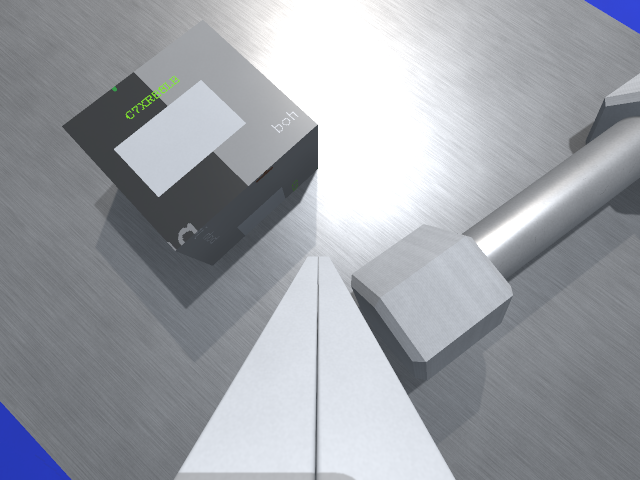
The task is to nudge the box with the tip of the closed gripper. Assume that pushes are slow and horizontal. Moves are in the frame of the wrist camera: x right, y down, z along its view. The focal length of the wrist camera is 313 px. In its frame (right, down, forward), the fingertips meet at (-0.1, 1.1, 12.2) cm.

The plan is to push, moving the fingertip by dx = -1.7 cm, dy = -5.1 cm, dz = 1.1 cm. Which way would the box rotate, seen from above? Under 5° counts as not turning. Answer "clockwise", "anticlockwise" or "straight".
anticlockwise

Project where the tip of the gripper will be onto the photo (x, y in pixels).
(278, 146)

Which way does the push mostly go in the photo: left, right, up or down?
up

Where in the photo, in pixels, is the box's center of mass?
(208, 150)

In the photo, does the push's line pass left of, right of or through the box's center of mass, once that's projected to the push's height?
Right of it
